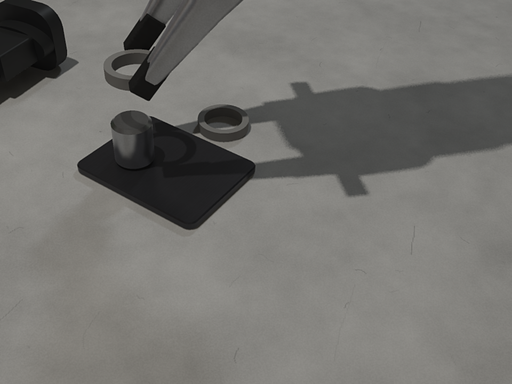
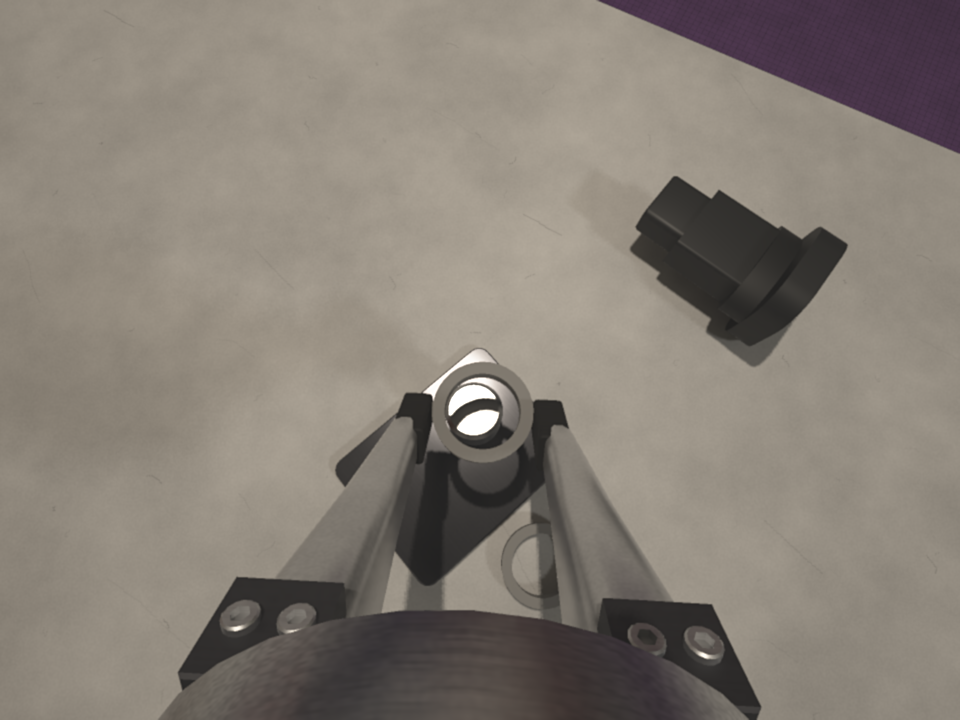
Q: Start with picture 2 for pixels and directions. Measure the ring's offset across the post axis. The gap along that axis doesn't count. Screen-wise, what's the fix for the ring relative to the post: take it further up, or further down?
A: Take it further up on the screen.
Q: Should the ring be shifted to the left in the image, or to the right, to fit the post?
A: It should be shifted to the left.
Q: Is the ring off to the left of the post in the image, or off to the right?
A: It's off to the right.
